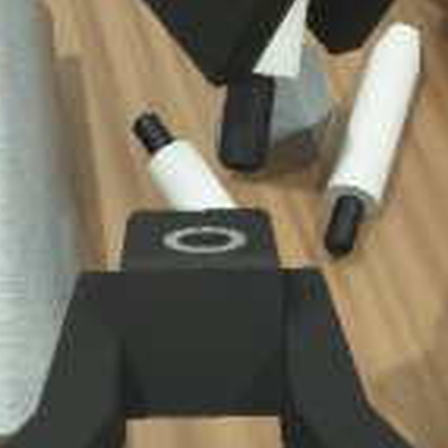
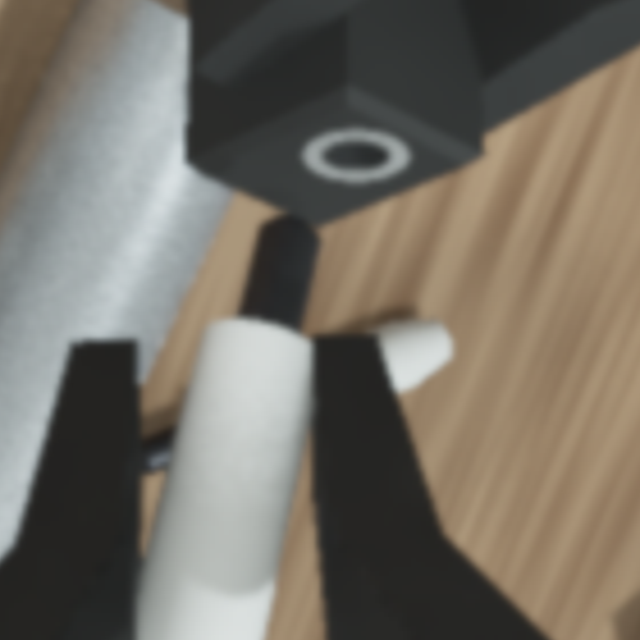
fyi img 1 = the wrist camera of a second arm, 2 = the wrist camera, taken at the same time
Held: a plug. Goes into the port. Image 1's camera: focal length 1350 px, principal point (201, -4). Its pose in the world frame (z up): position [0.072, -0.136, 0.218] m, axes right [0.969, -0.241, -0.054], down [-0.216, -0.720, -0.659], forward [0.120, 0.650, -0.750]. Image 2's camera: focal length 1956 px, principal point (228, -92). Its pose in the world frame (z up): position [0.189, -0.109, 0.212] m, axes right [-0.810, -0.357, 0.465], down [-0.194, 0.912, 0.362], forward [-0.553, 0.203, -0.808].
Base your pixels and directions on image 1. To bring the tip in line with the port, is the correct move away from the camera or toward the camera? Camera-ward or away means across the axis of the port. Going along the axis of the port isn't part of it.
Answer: Toward
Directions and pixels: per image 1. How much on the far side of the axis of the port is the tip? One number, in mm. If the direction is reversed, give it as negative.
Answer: 3
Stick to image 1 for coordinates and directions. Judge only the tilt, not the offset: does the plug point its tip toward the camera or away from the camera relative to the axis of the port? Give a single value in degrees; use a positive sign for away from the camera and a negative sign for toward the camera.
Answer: -8
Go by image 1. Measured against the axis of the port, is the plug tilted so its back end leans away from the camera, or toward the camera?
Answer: Away
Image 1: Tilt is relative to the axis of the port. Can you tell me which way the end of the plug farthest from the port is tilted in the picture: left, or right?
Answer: Right
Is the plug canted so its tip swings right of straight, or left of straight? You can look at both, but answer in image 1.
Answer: Left
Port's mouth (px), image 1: (204, 239)
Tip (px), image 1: (240, 169)
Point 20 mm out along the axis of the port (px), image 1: (201, 59)
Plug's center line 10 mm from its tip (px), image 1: (252, 80)
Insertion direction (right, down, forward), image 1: [0.02, 0.99, 0.11]
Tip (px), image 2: (292, 226)
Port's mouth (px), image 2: (356, 155)
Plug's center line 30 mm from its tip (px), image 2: (205, 583)
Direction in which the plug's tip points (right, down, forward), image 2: [0.23, -0.80, 0.55]
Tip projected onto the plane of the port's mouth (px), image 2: (293, 151)
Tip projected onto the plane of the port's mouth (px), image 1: (241, 230)
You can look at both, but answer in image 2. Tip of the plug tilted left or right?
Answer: Right
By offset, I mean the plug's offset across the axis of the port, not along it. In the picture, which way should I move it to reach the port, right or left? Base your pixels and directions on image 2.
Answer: right
